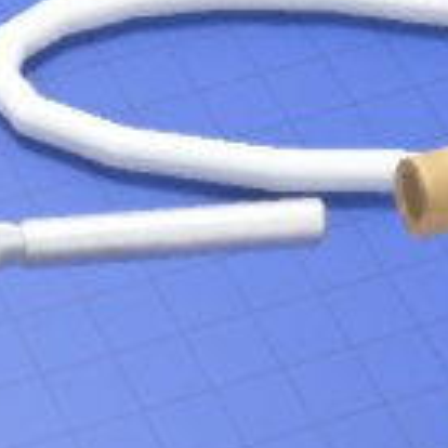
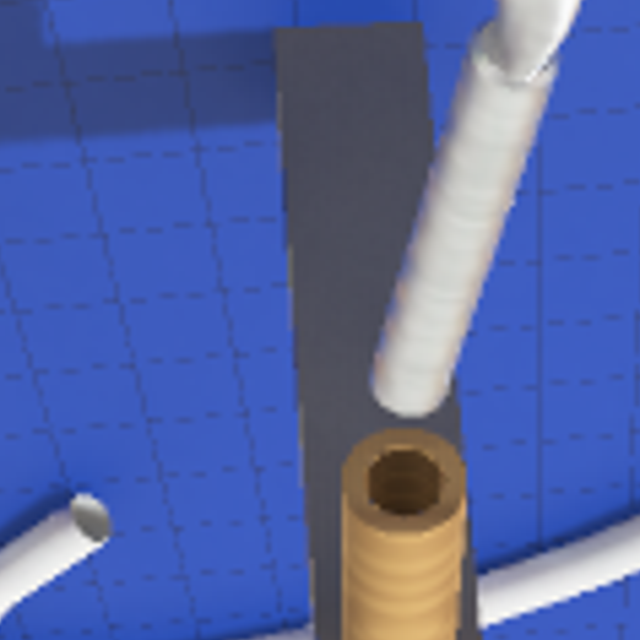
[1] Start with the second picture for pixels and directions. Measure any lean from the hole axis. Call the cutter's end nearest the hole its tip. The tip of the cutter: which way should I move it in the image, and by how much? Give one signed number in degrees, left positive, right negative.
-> -10°
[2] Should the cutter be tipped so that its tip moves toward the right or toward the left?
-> Its tip should move toward the right.
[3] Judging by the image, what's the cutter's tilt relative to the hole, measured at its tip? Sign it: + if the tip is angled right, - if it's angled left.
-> -10°
